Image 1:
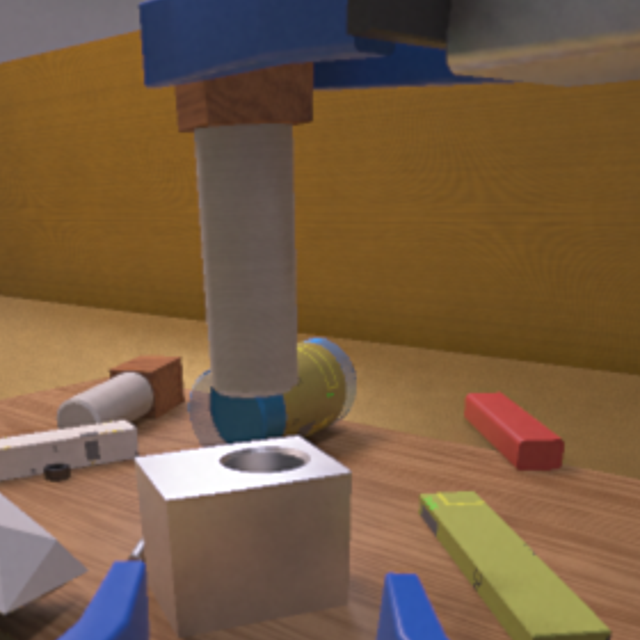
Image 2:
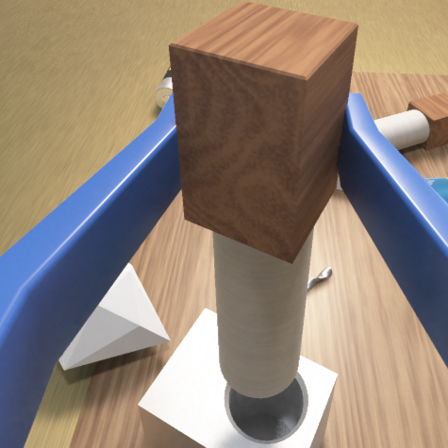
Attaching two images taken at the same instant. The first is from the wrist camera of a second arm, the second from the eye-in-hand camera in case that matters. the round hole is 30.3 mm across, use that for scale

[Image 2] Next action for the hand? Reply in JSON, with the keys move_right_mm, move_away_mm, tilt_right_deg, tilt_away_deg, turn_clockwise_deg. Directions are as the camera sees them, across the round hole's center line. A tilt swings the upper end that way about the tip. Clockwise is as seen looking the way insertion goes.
{"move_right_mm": 3.6, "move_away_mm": 0.0, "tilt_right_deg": 1, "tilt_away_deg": -1, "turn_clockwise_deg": 0}
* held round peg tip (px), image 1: [255, 388]
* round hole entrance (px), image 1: [264, 459]
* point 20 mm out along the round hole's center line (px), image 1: [262, 404]
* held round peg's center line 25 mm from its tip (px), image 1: [251, 312]
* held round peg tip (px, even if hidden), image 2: [259, 359]
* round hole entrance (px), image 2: [266, 396]
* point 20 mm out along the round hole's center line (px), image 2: [268, 369]
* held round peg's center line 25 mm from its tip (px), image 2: [260, 318]
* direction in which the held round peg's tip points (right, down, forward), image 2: [-0.02, 0.84, 0.53]
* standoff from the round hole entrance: 26 mm
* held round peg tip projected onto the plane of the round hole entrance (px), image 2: [257, 395]
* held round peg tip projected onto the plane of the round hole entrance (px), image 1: [257, 461]
